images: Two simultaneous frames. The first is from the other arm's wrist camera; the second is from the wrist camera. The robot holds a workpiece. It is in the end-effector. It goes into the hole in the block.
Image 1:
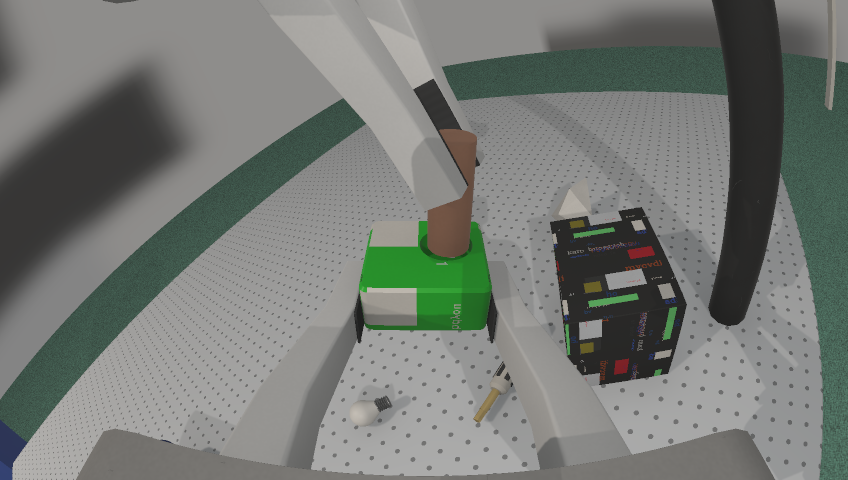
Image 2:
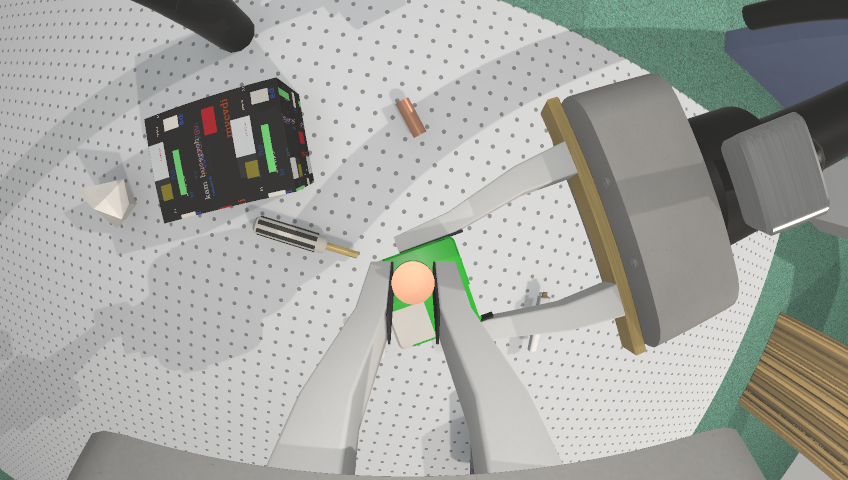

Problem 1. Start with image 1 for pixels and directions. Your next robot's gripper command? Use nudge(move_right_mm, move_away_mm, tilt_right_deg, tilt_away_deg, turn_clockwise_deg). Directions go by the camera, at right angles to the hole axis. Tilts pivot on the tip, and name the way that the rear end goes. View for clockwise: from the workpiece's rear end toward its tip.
nudge(-0.7, 0.3, 0, 0, 0)
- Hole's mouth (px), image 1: (446, 244)
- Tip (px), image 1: (448, 244)
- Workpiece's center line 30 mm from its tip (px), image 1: (451, 158)
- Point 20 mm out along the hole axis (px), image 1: (448, 189)
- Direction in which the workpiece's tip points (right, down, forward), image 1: [0.00, 0.80, 0.59]
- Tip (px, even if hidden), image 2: (413, 279)
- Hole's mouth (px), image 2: (412, 281)
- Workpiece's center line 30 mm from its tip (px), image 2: (413, 282)
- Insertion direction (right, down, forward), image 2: [-0.03, 0.06, 1.00]
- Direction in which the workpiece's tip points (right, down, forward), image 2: [-0.03, 0.06, 1.00]
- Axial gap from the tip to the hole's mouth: 0.2 mm
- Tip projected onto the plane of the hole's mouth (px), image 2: (413, 279)
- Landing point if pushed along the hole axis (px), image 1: (448, 244)
